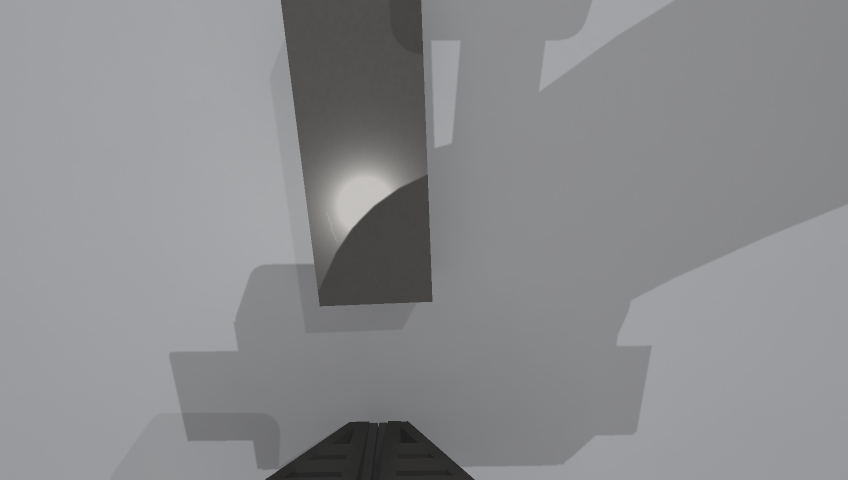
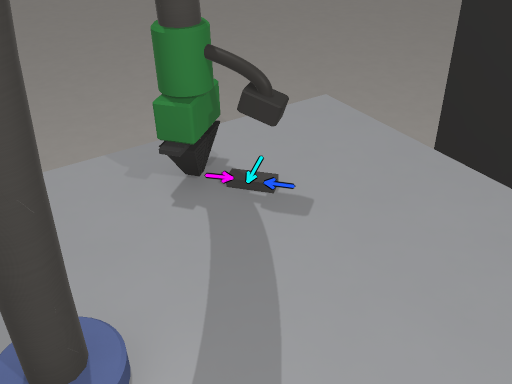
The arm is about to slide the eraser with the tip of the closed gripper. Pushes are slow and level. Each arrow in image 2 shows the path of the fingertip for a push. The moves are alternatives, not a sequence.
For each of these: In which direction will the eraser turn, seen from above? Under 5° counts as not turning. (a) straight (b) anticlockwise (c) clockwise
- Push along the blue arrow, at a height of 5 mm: a
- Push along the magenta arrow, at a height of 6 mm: a
